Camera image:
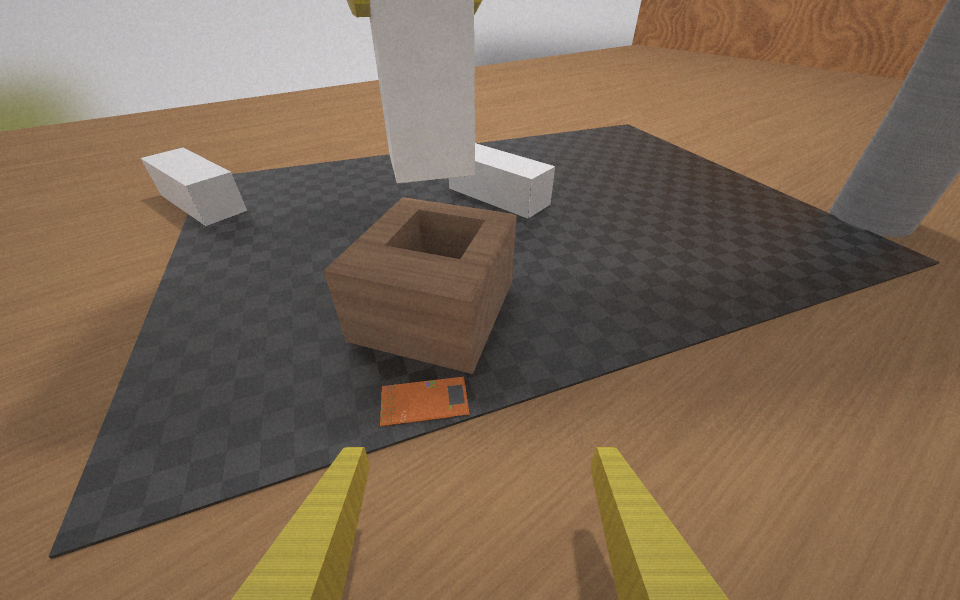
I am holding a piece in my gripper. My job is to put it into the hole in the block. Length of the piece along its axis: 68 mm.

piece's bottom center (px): [430, 164]
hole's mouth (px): [437, 232]
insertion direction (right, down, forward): [0.00, 0.77, 0.64]
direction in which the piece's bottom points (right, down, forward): [0.00, 0.77, 0.64]
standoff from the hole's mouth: 28.8 mm
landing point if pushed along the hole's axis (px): [436, 237]
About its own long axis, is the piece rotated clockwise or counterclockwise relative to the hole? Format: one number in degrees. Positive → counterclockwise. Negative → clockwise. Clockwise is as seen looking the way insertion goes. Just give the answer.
33
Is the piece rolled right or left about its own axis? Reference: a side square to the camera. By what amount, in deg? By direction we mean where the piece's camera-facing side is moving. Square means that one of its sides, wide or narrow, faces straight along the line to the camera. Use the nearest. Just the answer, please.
right, 8 deg
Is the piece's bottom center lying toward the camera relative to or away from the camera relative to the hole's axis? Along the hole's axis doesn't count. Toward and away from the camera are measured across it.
toward
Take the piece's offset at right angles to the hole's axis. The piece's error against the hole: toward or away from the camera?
Toward
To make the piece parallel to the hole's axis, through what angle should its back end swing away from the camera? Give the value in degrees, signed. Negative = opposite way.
0
